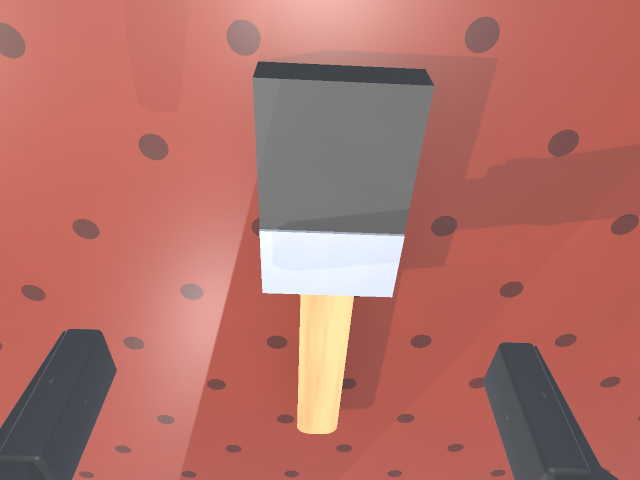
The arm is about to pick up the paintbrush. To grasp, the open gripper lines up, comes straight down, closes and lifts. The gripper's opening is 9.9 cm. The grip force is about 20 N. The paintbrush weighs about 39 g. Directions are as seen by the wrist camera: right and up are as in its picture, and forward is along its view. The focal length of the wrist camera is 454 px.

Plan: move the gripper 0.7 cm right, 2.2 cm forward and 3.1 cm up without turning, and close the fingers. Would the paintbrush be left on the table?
No

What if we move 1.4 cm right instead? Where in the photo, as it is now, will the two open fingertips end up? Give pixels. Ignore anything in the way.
[165, 350] and [543, 362]

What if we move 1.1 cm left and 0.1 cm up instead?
[67, 345] and [447, 356]

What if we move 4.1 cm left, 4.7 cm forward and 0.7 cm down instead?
[56, 338] and [330, 346]
